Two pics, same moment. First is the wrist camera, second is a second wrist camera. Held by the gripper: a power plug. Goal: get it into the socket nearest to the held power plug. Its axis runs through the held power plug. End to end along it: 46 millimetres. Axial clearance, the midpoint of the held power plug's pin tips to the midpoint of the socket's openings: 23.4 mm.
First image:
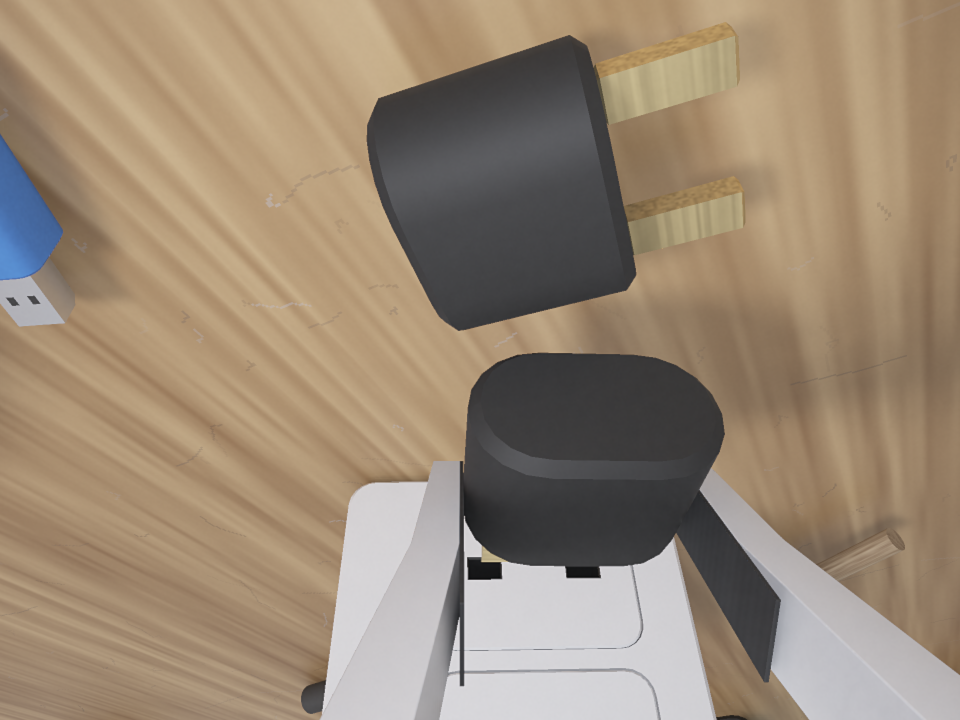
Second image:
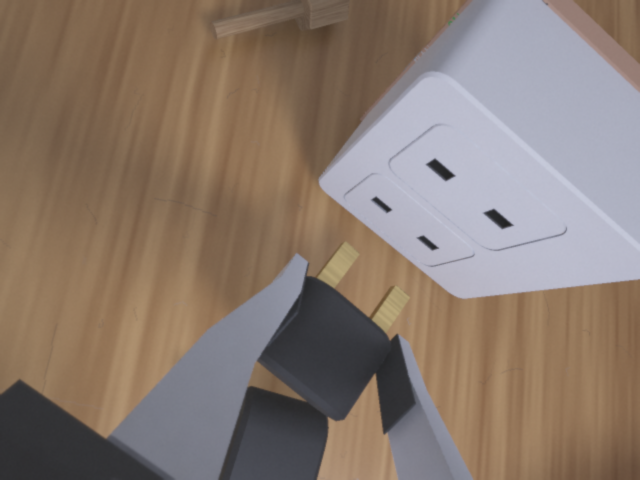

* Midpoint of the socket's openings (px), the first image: [533, 567]
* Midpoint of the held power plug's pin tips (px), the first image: [555, 553]
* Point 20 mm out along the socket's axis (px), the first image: [540, 523]
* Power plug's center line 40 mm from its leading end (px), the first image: [591, 427]
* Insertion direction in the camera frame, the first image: [-0.01, 0.68, 0.74]
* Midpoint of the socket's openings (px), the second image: [404, 224]
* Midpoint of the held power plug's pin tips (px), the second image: [376, 269]
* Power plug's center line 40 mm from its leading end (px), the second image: [302, 371]
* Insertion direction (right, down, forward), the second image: [0.56, -0.77, 0.32]
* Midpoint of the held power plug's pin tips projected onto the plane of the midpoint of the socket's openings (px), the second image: [411, 215]
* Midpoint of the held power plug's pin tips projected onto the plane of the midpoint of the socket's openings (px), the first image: [545, 604]

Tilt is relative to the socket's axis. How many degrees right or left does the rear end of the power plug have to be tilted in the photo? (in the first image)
2° left.

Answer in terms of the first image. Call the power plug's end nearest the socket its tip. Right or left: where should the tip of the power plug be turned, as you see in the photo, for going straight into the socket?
right

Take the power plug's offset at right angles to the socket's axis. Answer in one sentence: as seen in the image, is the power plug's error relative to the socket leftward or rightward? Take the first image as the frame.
Its error is rightward.

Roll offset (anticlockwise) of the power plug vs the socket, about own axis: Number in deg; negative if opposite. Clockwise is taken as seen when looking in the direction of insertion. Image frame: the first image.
0

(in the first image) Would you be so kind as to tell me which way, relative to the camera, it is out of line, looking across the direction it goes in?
Toward the camera

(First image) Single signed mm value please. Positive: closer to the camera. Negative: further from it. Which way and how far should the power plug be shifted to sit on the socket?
-8

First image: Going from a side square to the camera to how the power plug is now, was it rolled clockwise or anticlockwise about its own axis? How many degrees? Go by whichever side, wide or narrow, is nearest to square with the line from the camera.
Anticlockwise, 20°

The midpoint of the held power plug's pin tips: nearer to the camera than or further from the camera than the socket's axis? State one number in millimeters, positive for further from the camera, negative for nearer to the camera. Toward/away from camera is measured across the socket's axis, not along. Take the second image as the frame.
-9
